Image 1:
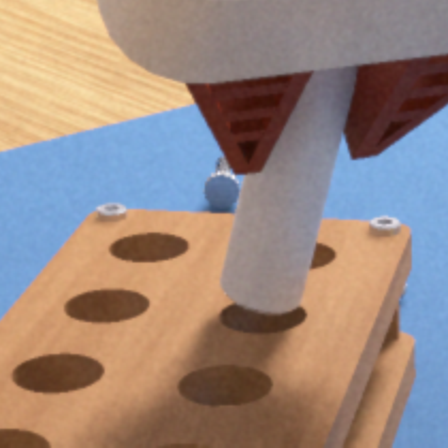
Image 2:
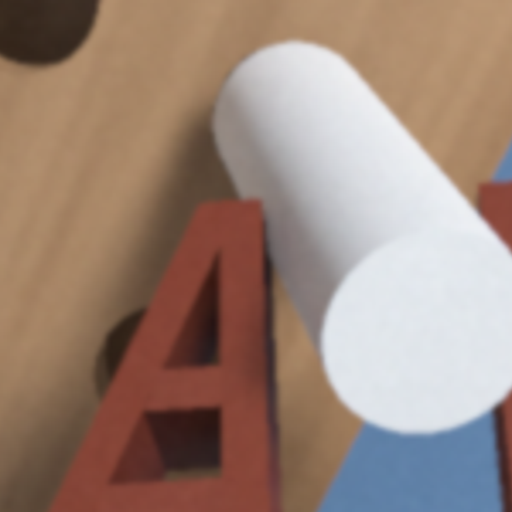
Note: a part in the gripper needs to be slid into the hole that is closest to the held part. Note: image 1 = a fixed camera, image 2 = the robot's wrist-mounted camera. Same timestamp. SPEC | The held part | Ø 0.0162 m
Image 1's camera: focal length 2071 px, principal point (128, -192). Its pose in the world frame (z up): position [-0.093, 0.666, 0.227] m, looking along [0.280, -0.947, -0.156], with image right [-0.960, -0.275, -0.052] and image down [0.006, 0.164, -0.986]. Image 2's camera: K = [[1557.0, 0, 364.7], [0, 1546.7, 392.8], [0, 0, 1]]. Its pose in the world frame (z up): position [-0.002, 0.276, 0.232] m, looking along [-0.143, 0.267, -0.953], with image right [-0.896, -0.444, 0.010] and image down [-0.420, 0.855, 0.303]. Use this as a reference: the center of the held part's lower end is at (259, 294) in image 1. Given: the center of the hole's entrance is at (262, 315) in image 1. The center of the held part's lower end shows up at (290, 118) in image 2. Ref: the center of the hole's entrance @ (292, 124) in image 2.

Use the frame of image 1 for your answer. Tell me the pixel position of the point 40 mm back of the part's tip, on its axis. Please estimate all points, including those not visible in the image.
(304, 105)
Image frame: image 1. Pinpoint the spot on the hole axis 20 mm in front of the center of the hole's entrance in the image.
(258, 215)
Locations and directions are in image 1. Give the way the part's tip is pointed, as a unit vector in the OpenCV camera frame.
[-0.19, 0.94, 0.27]
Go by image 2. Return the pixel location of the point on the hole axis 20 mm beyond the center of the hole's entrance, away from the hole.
(285, 154)
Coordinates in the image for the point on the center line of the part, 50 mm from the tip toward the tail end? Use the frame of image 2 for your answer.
(415, 308)
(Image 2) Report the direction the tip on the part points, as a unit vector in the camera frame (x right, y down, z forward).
[-0.23, -0.44, 0.87]
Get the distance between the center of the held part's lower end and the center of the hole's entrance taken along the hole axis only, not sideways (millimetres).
3.8 mm
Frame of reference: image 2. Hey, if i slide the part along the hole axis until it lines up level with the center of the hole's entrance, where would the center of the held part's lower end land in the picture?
(291, 113)
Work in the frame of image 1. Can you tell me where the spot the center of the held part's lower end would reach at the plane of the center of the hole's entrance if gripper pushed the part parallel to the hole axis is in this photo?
(260, 313)
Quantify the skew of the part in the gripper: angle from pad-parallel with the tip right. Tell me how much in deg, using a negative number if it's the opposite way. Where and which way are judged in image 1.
-12
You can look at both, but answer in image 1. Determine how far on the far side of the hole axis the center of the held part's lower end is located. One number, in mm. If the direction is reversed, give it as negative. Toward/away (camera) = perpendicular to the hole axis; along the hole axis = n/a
+1.2
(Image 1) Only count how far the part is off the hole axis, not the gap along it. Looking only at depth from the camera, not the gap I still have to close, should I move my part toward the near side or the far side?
Toward the near side.
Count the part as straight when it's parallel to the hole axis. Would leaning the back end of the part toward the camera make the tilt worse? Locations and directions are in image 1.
Yes
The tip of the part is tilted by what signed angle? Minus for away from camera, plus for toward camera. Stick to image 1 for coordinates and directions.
-6°
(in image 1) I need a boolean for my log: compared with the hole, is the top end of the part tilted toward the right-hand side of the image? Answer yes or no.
yes
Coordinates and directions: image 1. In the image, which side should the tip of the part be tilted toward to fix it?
Right
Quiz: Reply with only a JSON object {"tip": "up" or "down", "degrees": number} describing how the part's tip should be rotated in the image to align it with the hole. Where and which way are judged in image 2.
{"tip": "down", "degrees": 9}
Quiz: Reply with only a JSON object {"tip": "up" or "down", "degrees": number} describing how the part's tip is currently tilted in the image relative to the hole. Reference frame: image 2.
{"tip": "up", "degrees": 9}
